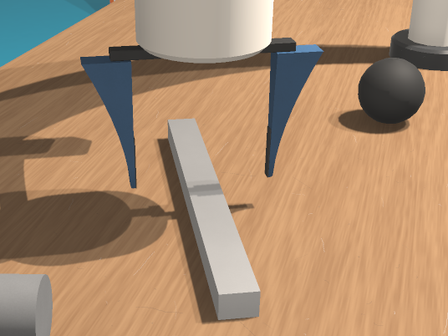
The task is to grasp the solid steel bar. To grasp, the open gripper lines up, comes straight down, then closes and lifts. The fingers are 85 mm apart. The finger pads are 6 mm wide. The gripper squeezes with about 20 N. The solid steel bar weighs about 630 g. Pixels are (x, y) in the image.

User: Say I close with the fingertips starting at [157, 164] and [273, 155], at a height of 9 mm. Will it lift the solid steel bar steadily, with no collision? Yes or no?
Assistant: No
